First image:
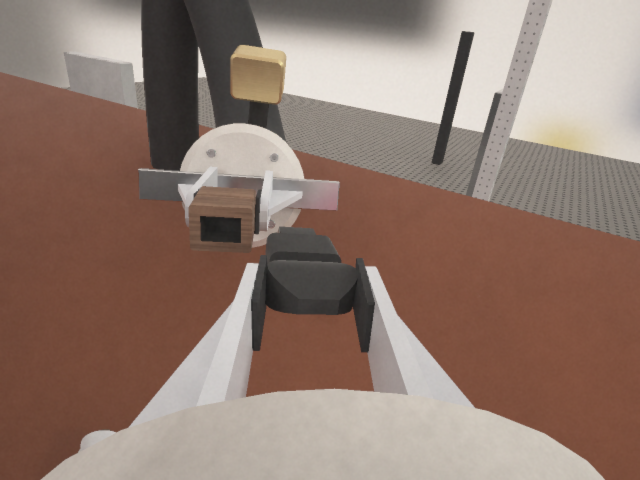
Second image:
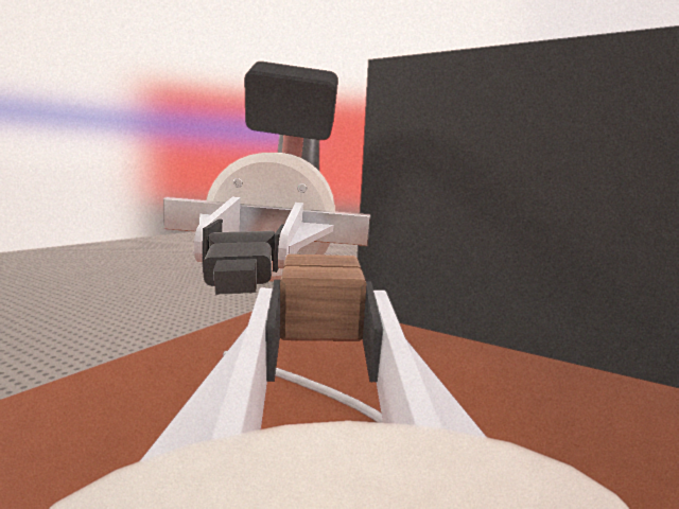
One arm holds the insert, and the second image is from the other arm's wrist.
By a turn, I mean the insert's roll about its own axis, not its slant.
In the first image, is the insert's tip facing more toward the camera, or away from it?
away
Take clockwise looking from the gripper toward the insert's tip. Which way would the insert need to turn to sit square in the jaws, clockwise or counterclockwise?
counterclockwise
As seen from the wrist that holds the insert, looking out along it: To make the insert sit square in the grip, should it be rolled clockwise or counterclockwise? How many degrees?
counterclockwise, 4 deg
